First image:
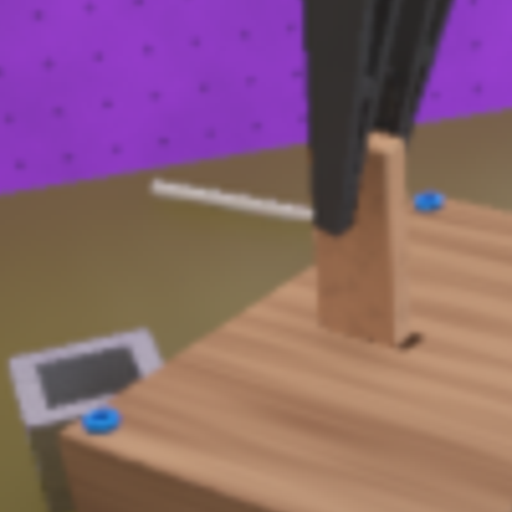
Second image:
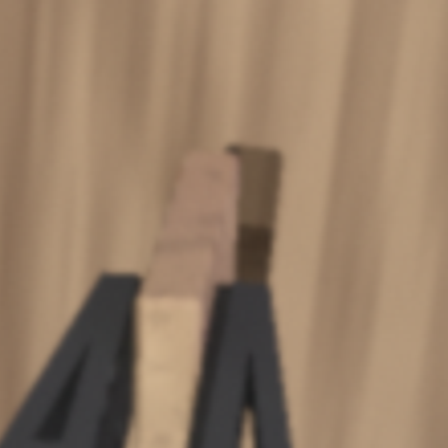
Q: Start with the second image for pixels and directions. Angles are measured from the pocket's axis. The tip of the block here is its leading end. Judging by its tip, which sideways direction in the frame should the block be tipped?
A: Right
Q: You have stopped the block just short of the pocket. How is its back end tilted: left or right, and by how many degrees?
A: Right, 2°
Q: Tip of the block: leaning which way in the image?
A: Left
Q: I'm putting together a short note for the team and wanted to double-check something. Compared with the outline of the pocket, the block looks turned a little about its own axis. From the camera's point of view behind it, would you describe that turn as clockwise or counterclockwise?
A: Counterclockwise
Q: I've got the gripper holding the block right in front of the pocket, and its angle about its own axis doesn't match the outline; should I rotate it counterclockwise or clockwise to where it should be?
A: Rotate it 3° clockwise.
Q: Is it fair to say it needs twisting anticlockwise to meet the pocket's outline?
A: No
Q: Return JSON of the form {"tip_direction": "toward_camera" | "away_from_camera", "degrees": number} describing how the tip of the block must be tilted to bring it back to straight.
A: {"tip_direction": "away_from_camera", "degrees": 3}
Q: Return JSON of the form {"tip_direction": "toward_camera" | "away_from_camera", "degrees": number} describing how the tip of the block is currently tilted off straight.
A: {"tip_direction": "toward_camera", "degrees": 3}
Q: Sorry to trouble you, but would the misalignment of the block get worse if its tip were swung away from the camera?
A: No
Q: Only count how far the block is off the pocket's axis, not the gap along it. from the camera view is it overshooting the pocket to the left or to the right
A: to the left
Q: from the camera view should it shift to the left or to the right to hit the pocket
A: to the right
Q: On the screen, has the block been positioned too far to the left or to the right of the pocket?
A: It has been positioned too far to the left.
